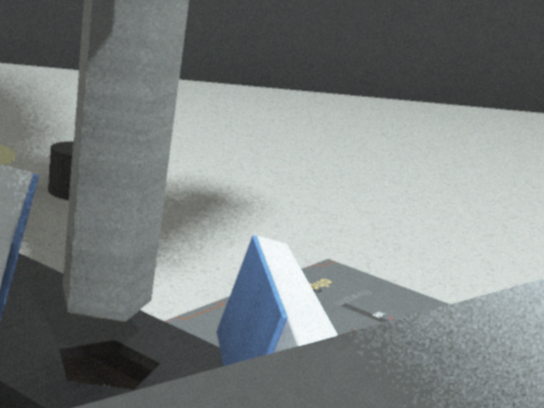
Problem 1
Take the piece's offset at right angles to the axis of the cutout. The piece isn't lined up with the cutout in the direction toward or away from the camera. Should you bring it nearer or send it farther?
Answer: Nearer
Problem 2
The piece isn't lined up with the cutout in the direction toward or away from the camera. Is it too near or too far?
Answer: Too far
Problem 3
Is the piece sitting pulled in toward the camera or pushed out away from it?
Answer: Pushed out away from the camera, 9.9 mm.
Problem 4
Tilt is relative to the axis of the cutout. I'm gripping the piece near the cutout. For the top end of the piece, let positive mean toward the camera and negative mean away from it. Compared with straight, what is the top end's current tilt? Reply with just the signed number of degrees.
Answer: 2
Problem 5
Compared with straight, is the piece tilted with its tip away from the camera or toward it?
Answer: It's tilted with its tip away from the camera.
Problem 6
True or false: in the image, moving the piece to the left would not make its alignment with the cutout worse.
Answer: False
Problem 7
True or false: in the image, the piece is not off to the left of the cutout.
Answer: False
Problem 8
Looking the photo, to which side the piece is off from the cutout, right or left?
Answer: Left
